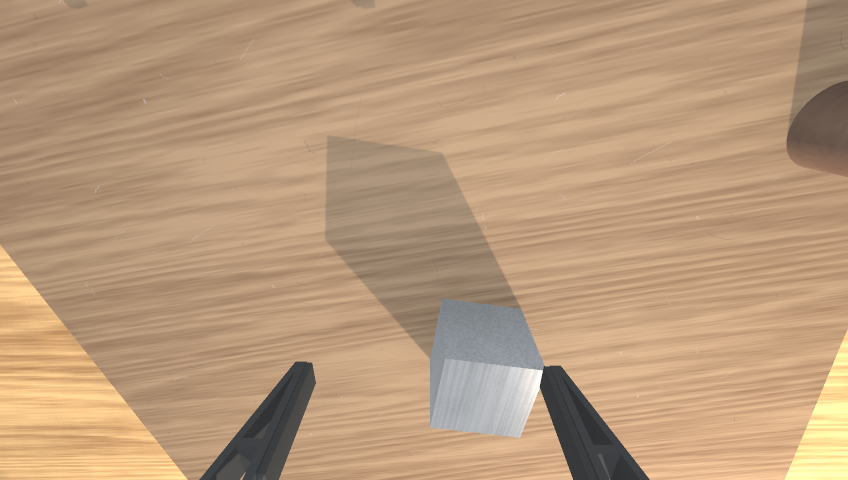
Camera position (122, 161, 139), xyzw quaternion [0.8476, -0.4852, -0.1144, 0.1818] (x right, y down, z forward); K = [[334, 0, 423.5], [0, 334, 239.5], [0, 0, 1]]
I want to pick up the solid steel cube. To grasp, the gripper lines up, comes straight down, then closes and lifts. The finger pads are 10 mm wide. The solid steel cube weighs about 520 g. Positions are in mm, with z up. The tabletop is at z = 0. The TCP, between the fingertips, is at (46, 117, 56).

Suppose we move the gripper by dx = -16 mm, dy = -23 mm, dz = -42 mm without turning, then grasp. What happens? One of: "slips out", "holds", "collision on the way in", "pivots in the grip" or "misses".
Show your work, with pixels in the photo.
Open fingertips: (374, 343) and (532, 345)
Their height above the table: 14 mm
Way in: clear.
The fingers overlap it by 26 mm from their tips.
Width at the pads: 40 mm
Once gripped, the pads press on it head-on.
Weight: about 520 g
Center of mass: (478, 364), 6 mm horizontally from the middle of where it's gripped
The pads can hold that.
Answer: holds

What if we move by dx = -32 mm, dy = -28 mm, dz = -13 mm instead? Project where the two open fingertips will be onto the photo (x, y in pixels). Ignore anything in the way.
(357, 420) and (536, 423)

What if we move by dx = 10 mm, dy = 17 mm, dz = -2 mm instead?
(277, 326) and (516, 330)
